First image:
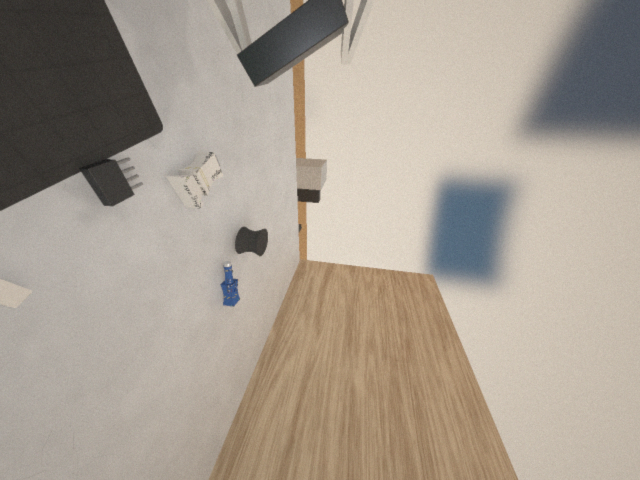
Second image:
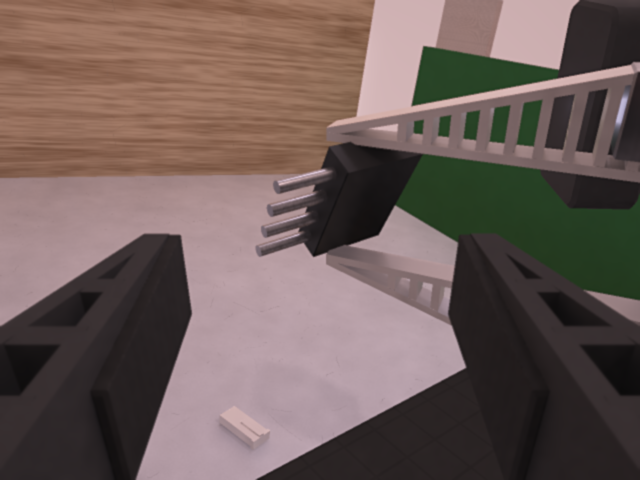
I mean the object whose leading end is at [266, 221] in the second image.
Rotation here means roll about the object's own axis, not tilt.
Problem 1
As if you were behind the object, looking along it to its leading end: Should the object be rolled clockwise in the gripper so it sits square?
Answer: Yes

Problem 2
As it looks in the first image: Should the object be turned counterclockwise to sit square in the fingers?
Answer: No

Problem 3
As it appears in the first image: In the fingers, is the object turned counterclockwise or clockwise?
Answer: Counterclockwise

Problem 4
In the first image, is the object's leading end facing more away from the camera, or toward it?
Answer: Away
